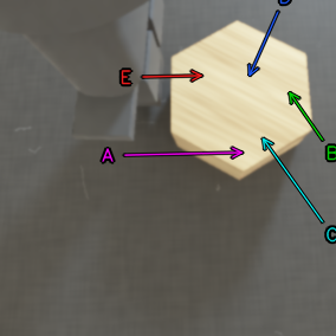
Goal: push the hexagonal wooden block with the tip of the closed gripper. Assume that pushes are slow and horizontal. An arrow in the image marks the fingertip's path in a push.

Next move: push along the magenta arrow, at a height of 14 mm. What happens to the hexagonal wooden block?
It slides, and turns counterclockwise by about 30° (seen from above).
